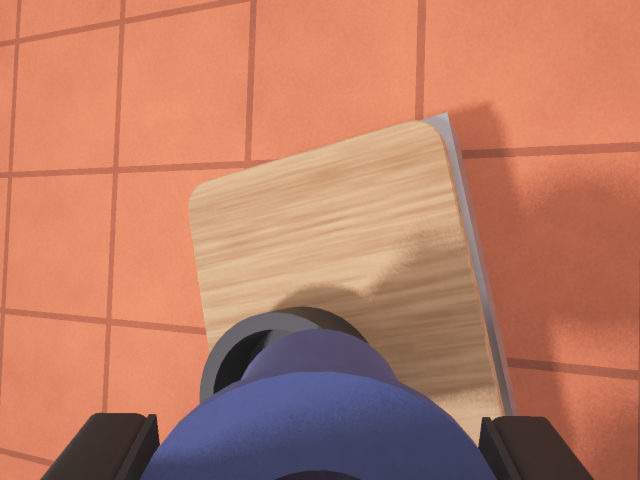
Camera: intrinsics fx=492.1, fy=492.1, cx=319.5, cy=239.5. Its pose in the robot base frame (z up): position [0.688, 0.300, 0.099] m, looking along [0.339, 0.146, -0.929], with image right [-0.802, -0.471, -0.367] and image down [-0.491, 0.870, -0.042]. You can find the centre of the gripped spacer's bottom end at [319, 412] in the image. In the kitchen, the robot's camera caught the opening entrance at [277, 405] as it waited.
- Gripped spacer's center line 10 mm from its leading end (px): [319, 443]
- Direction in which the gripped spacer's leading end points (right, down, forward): [0.00, -0.08, 1.00]
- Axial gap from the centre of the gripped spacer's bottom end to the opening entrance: 12.1 mm
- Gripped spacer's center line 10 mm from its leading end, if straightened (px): [292, 432]
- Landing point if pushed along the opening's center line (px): [344, 392]
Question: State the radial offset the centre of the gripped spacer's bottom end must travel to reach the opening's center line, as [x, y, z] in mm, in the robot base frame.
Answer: [9.6, 9.9, 0.0]
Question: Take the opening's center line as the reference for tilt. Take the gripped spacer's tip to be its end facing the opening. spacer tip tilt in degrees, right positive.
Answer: -21
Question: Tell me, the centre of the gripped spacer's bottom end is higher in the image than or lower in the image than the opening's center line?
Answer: Higher
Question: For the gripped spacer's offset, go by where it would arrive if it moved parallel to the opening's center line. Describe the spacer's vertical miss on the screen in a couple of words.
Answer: Too far up
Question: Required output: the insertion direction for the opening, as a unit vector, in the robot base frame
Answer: [0.00, 0.00, -1.00]
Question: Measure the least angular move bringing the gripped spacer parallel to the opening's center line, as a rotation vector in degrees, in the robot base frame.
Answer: [-5, 22, 0]
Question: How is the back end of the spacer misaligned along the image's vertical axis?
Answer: Tilted down
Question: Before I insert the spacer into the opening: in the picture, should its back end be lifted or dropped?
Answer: Lifted
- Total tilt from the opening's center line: 22 degrees
